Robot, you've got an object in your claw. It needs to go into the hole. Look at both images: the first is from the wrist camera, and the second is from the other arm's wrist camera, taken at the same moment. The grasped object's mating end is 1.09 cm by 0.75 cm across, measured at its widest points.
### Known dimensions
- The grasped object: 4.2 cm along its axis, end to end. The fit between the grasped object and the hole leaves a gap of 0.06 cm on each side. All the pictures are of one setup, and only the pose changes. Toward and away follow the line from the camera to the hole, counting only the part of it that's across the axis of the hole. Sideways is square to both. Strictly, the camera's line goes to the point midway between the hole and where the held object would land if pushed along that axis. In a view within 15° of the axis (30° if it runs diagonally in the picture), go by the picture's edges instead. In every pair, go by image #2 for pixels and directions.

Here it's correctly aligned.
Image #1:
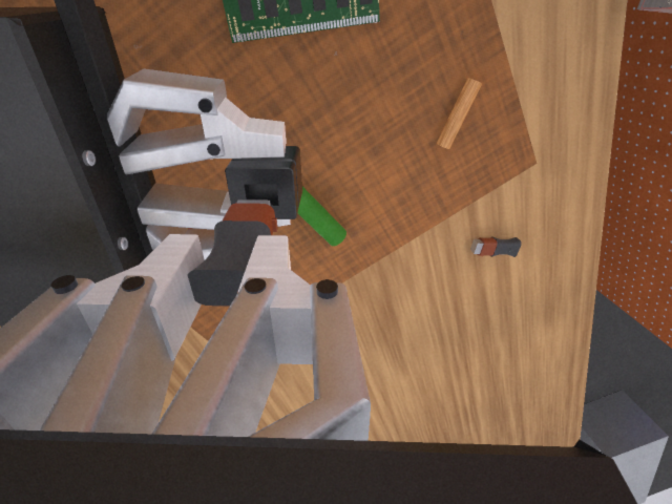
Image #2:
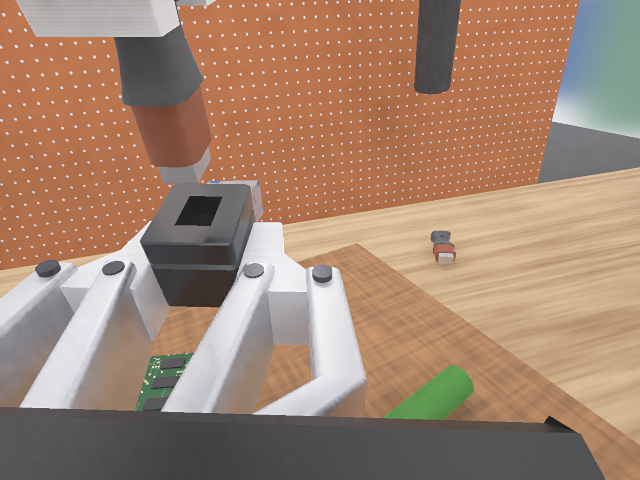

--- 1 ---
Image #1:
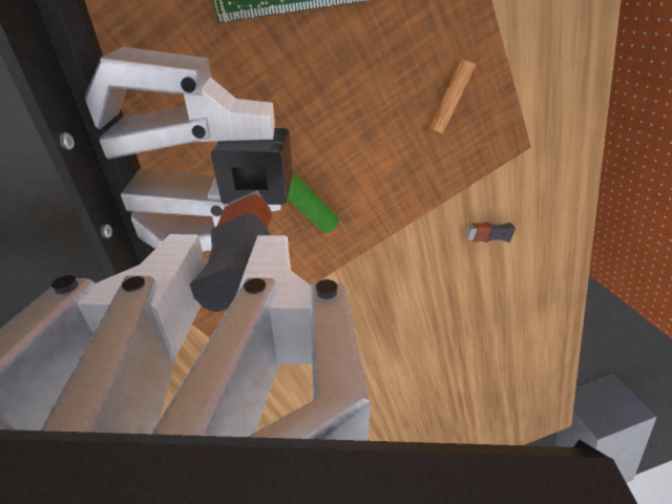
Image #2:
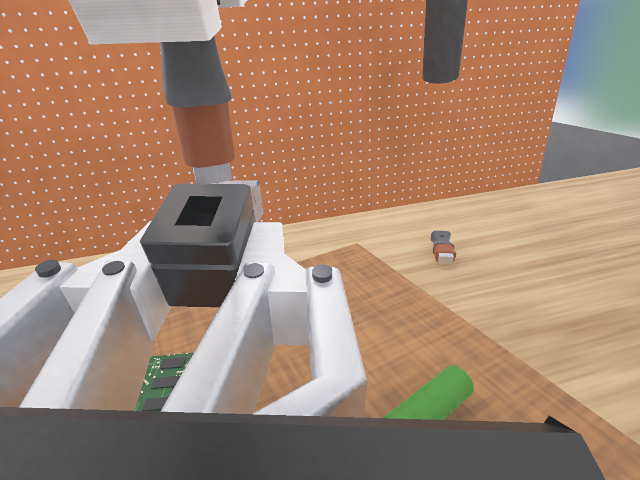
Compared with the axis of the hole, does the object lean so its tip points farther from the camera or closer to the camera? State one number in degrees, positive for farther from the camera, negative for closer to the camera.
-1
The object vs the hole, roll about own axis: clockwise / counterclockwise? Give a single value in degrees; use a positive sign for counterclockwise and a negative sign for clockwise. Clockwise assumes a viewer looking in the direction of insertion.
24
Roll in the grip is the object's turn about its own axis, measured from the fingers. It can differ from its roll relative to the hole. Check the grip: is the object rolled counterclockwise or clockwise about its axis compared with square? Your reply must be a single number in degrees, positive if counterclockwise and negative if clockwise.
24
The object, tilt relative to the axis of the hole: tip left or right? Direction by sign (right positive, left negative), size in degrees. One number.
-3
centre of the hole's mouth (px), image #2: (199, 210)
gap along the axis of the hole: 10 mm
